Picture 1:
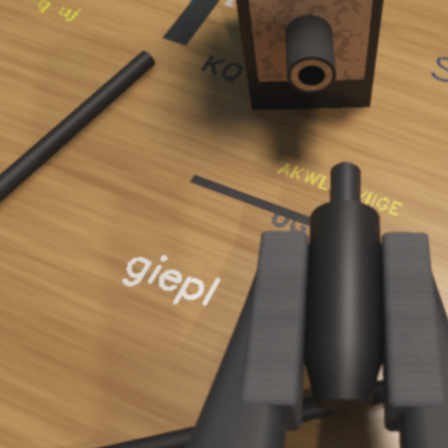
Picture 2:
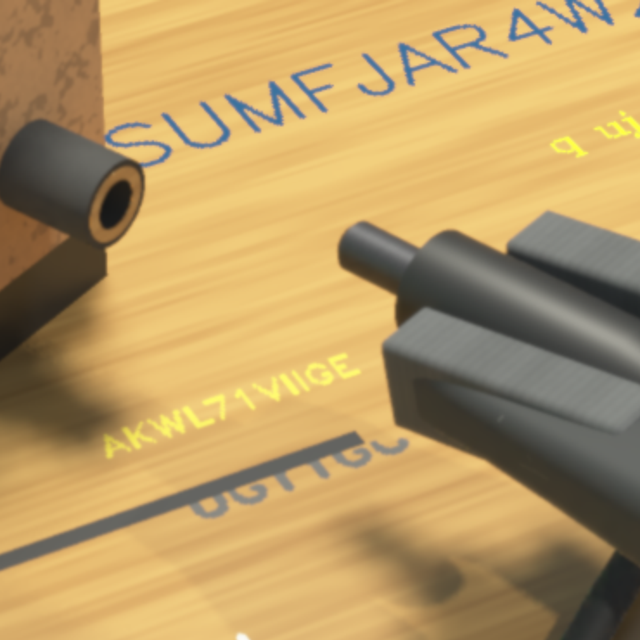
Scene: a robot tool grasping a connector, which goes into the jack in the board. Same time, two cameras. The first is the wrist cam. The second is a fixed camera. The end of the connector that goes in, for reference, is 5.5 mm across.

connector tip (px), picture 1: (345, 168)
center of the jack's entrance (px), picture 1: (311, 75)
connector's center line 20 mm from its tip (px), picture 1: (344, 266)
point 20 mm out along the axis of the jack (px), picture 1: (316, 153)
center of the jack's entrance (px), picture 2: (115, 204)
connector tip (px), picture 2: (349, 242)
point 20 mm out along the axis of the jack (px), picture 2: (267, 274)
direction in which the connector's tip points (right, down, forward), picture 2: [-0.77, -0.42, 0.49]
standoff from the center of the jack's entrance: 27 mm
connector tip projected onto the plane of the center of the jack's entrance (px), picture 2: (142, 149)
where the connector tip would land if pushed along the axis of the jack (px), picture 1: (335, 59)
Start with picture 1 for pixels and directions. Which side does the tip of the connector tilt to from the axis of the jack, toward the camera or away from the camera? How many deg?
2.3° away
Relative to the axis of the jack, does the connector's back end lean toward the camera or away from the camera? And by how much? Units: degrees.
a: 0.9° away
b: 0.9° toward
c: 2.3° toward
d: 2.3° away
c
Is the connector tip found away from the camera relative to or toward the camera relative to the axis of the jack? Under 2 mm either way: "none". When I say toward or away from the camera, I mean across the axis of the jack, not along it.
toward
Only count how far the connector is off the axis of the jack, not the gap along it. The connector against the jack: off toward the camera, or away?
toward the camera
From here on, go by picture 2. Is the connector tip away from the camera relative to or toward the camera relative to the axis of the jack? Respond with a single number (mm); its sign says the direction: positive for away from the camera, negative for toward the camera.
0
